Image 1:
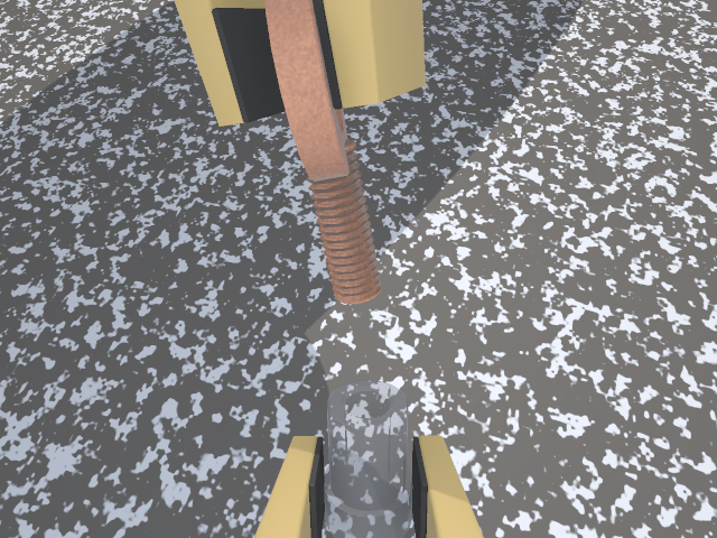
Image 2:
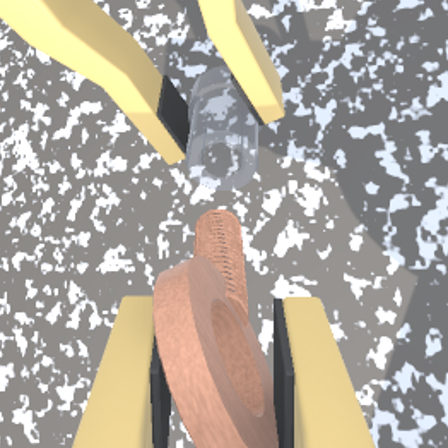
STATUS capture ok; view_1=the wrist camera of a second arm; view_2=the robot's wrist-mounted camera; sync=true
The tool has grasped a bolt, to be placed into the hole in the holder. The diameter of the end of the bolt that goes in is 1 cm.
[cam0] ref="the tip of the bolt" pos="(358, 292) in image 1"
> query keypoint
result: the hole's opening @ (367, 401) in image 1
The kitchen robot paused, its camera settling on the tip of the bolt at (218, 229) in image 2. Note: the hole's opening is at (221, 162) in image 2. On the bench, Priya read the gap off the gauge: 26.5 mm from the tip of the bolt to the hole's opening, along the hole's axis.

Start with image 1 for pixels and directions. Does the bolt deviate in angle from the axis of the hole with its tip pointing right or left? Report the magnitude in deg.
9° right
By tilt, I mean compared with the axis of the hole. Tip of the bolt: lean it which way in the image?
Left
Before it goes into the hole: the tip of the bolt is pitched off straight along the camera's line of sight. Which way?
Away from the lens
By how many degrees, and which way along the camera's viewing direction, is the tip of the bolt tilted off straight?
9° away from the camera
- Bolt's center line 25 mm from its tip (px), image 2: (219, 303)
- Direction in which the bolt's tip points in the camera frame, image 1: [0.18, 0.88, 0.43]
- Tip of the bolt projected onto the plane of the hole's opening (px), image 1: (359, 405)
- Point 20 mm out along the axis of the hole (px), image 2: (216, 216)
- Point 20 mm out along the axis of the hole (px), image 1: (366, 319)
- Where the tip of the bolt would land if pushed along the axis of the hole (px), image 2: (224, 155)
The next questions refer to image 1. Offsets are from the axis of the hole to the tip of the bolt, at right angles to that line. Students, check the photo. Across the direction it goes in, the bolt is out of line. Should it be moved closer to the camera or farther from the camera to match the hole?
Farther
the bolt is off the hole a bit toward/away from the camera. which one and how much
toward, 1.5 mm
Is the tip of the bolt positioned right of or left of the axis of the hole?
Left
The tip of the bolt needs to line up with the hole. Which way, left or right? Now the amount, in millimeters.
1.7 mm right
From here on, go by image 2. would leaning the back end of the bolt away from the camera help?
yes
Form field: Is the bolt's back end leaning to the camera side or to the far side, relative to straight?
The back end leans 13° to the camera side.
